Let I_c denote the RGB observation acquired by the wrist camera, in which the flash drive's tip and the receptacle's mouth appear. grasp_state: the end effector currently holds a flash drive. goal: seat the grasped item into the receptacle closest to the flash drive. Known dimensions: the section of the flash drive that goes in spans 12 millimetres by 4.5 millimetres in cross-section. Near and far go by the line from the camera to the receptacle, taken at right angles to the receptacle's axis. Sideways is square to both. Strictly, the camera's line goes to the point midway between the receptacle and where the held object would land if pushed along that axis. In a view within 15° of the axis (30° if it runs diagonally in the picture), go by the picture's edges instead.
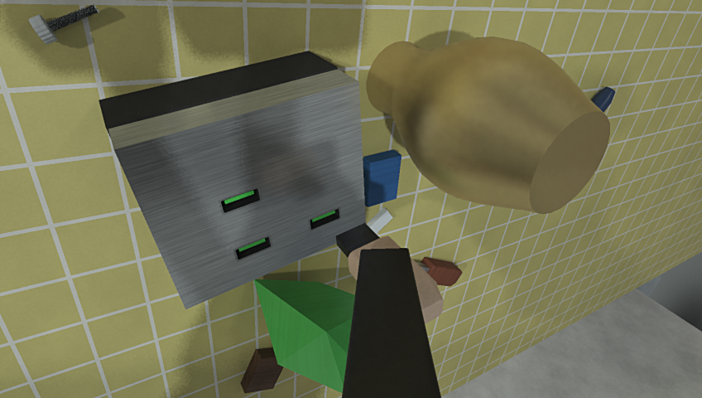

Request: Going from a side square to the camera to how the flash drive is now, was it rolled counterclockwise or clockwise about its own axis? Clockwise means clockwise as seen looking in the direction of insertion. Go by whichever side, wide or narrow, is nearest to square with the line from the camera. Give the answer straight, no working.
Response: Clockwise
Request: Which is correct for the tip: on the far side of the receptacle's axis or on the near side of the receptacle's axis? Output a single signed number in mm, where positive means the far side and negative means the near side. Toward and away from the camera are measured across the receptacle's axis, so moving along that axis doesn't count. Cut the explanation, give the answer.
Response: -1
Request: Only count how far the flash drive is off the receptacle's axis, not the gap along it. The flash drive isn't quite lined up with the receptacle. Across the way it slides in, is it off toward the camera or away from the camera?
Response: toward
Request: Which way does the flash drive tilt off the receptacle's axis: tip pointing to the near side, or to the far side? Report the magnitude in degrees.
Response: 0 degrees
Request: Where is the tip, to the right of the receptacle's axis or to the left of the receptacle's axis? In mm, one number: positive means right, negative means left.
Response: 3
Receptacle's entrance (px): (325,219)
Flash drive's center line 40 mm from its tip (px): (422,311)
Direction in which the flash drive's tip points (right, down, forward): [-0.51, -0.49, 0.71]
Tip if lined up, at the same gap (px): (344,241)
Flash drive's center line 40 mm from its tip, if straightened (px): (422,311)
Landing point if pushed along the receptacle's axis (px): (330,211)
